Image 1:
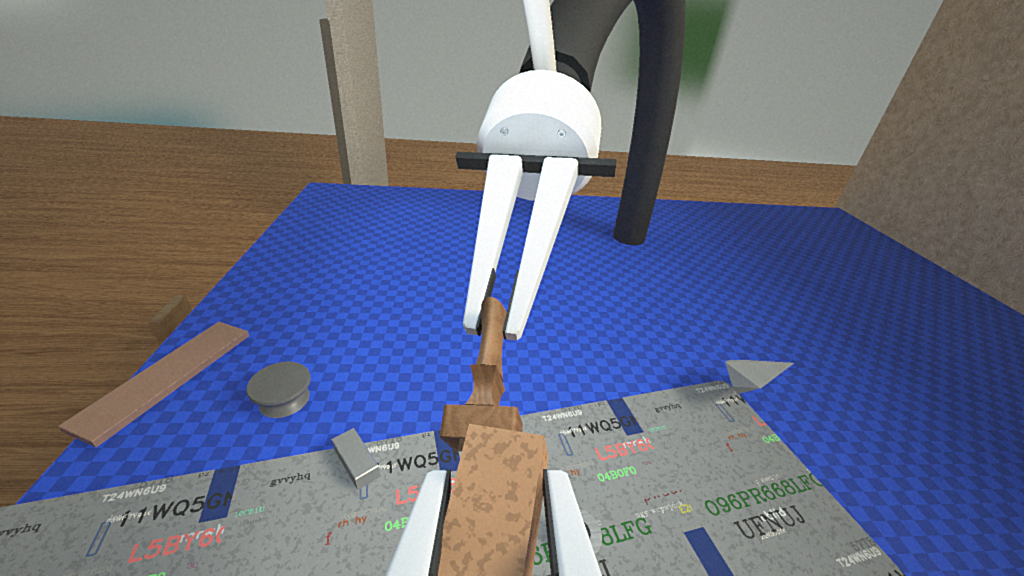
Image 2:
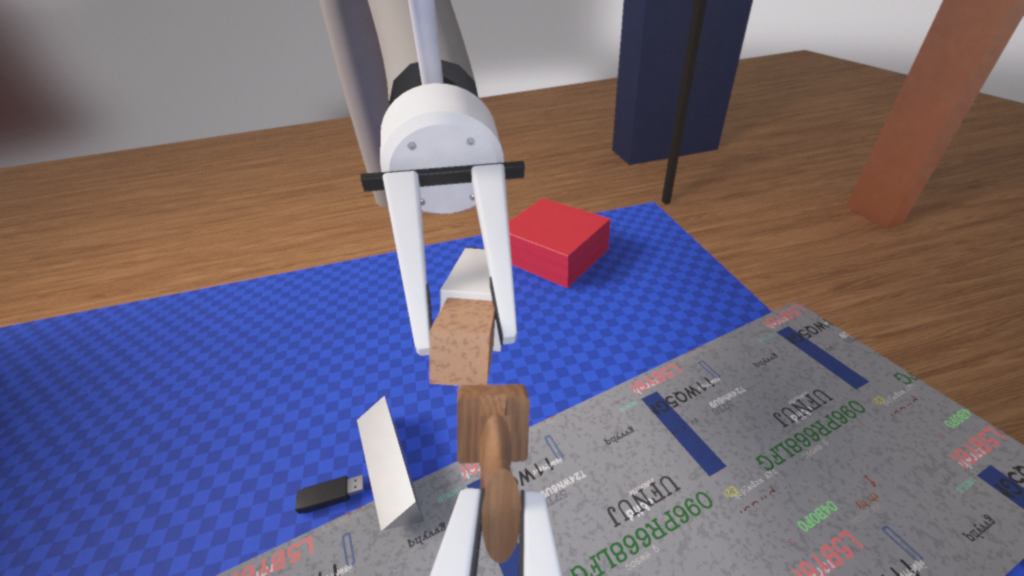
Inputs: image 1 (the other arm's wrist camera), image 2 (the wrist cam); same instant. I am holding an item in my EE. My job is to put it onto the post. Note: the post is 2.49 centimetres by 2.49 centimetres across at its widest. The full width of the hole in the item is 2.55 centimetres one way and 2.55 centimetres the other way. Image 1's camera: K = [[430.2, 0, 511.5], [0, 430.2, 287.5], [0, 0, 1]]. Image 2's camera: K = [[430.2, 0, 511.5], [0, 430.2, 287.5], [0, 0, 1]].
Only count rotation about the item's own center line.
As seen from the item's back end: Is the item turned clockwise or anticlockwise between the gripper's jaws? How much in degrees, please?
0 deg
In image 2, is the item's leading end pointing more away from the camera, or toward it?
Away
